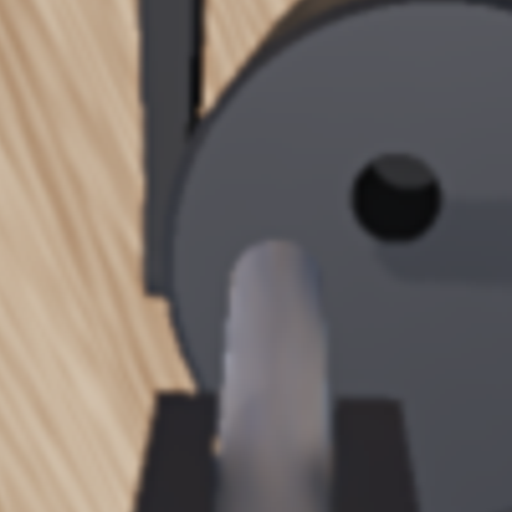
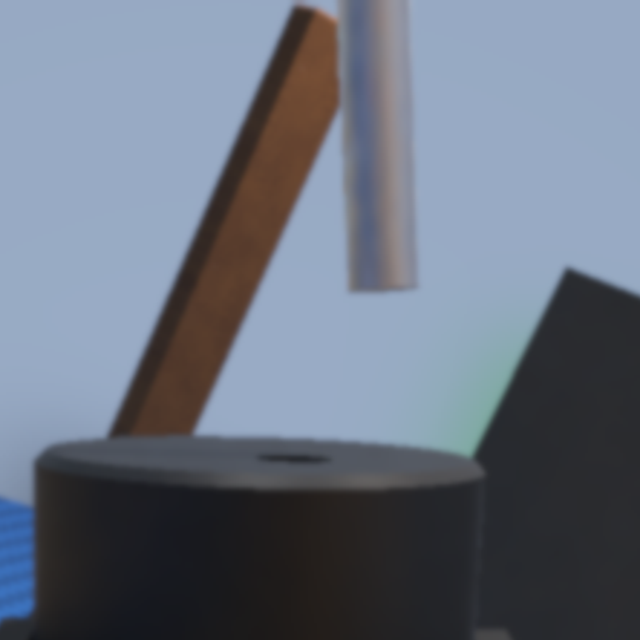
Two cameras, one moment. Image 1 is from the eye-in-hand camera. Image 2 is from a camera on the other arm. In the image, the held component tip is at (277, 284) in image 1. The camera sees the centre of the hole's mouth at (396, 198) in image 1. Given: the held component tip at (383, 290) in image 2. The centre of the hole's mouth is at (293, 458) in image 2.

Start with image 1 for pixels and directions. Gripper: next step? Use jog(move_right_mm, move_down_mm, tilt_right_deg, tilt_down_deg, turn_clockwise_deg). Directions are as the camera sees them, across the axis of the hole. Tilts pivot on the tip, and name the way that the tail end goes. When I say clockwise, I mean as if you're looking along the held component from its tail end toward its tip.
jog(7.6, -3.8, -4, -3, 0)
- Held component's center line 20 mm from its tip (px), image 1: (275, 361)
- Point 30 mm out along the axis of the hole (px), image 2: (306, 96)
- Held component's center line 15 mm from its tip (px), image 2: (377, 111)
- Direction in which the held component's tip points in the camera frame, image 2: [0.05, 0.98, 0.18]
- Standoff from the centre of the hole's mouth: 14.6 mm
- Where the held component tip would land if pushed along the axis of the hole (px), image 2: (375, 457)
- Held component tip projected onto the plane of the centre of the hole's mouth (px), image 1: (292, 247)
